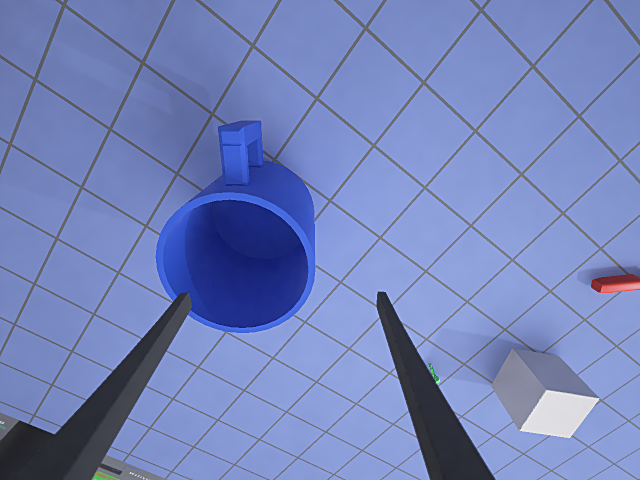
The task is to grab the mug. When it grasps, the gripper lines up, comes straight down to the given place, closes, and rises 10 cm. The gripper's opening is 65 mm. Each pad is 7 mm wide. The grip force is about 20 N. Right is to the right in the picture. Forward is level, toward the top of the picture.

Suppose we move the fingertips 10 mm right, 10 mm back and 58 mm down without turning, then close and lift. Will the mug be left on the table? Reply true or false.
false

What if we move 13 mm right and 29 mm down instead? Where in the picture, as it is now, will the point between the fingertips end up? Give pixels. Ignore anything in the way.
(319, 262)

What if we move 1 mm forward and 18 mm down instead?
(287, 271)
